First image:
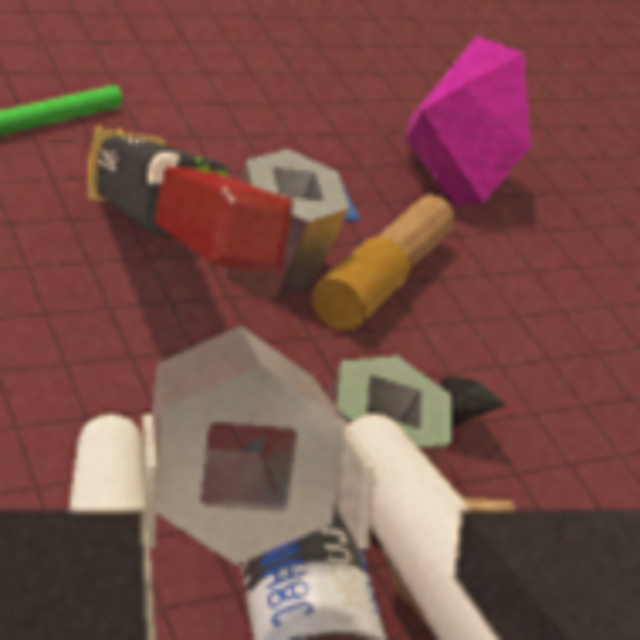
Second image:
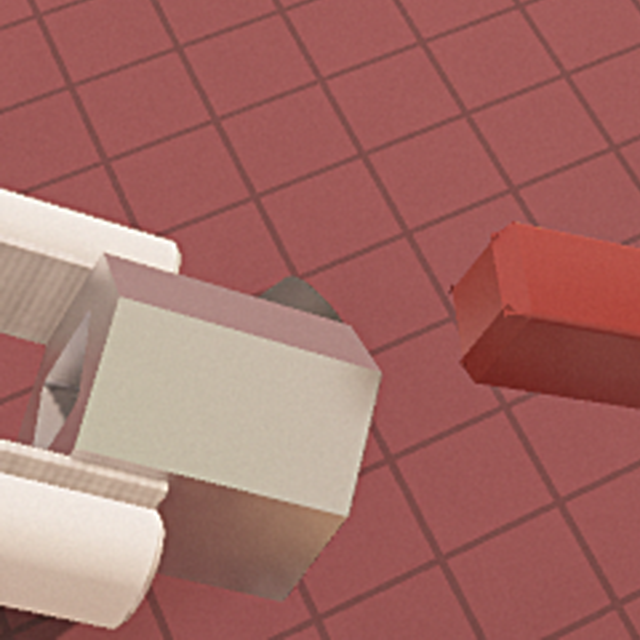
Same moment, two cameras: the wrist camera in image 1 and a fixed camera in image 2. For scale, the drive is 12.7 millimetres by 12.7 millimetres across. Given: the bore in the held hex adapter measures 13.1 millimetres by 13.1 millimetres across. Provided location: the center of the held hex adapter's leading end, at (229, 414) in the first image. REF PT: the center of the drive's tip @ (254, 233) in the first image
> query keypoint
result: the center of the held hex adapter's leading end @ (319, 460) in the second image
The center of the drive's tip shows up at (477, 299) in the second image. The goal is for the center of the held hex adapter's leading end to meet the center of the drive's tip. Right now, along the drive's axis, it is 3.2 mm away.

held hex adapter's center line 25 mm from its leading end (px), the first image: (245, 459)
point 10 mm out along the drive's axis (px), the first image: (271, 241)
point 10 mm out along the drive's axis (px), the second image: (389, 282)
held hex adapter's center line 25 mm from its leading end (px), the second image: (97, 401)
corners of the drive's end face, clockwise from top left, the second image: (494, 229), (508, 310), (459, 369), (447, 288)
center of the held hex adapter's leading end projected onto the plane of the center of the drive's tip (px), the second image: (346, 463)
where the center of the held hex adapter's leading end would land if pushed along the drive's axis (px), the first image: (225, 409)
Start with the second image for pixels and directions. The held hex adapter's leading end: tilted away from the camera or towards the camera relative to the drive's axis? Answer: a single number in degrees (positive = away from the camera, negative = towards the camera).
-5
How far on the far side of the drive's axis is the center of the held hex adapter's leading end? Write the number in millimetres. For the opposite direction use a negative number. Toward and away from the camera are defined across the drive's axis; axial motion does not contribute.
23.7
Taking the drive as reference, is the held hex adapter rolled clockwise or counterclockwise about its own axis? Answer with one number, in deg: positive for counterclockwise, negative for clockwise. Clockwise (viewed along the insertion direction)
4
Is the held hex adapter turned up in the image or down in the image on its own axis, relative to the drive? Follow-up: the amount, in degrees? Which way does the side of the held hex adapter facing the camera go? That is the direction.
up, 4°
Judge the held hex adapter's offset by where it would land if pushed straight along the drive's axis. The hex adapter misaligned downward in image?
Yes
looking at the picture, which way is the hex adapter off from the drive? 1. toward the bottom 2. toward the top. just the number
1
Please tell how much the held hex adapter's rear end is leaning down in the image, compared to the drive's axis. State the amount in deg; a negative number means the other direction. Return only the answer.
-7
